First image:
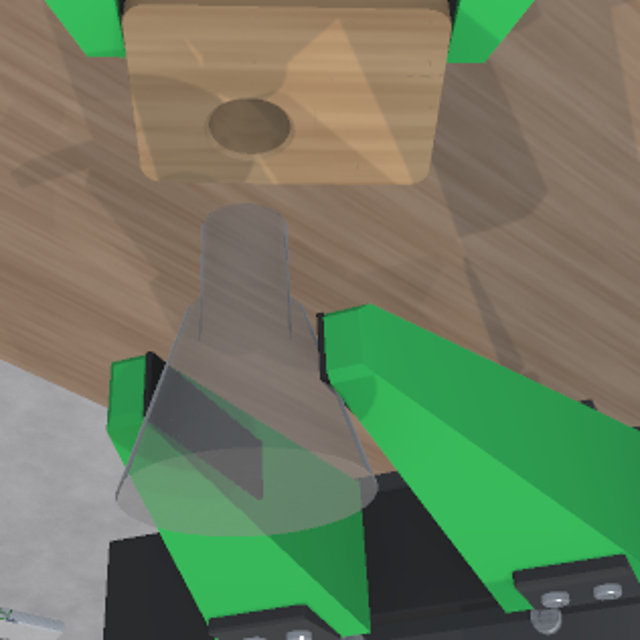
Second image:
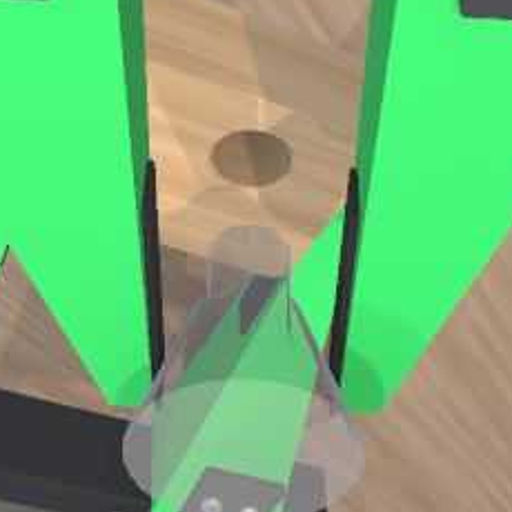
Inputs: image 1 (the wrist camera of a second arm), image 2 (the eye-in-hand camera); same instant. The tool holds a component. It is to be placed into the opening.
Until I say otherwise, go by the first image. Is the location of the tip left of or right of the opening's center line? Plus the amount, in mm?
Left, 0.1 mm

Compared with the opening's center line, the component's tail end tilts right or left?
Right

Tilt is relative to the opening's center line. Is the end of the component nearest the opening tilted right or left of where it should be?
left

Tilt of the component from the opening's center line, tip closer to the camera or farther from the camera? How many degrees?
Closer, 6°

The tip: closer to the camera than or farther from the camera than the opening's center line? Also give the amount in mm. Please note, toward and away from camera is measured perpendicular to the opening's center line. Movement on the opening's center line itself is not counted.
Farther, 0.1 mm
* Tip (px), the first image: (244, 225)
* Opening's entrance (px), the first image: (249, 130)
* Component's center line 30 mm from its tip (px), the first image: (247, 450)
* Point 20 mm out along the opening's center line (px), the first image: (244, 244)
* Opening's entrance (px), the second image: (251, 162)
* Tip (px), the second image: (249, 253)
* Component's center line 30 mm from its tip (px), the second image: (245, 424)
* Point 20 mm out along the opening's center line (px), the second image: (248, 270)
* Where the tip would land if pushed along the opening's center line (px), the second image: (252, 162)
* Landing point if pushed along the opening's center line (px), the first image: (248, 130)

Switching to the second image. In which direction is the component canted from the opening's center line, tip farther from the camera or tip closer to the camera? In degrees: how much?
Farther, 7°

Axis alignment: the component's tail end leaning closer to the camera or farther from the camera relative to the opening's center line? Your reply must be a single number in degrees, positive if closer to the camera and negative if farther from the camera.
7
